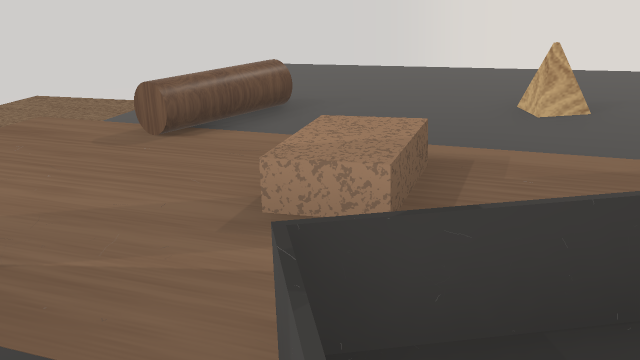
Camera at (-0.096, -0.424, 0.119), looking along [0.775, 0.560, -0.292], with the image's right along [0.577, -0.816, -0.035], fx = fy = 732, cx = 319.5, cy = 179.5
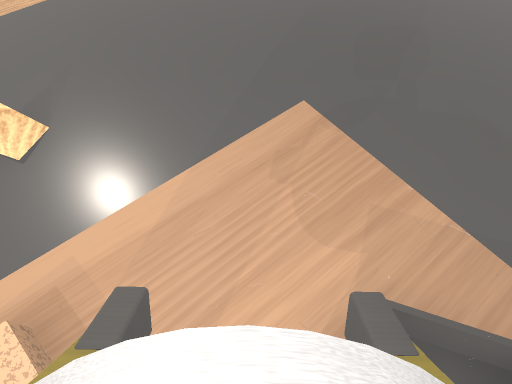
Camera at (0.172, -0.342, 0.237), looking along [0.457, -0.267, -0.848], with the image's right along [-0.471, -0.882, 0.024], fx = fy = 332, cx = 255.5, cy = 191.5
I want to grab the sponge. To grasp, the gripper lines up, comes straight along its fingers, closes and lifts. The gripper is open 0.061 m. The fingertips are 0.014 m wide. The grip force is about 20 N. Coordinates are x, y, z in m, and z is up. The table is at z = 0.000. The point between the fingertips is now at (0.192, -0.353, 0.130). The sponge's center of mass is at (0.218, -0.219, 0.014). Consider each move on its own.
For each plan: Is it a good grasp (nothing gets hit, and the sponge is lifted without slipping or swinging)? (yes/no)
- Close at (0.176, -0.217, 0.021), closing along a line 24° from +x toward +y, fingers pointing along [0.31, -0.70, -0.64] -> no
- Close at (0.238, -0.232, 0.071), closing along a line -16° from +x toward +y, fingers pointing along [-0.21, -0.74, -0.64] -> no
